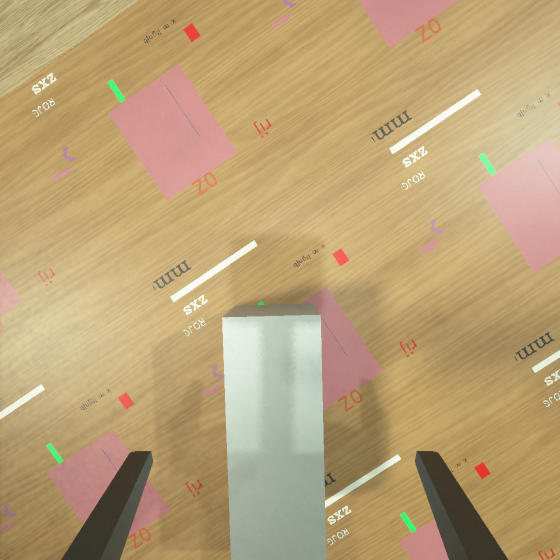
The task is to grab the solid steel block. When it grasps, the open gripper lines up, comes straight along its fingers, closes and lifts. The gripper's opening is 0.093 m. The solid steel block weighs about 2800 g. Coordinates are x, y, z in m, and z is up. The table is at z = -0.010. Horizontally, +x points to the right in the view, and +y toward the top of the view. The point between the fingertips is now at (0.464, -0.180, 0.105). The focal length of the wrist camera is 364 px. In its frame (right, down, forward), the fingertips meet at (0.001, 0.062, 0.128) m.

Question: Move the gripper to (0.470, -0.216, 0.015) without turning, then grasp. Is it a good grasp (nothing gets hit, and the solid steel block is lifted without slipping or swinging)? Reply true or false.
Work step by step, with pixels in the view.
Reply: Open fingertips: (215, 436) and (368, 436)
Their height above the table: 0.025 m
Way in: clear.
The fingers overlap it by 0.030 m from their tips.
Width at the pads: 0.052 m
Once gripped, the pads press on it head-on.
Weight: about 2800 g
Center of mass: (276, 419)
That's more twist than the pads can resist.
Answer: false

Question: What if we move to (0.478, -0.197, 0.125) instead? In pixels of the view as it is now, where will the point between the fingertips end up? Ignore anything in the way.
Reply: (328, 545)

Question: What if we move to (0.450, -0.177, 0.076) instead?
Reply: (251, 413)
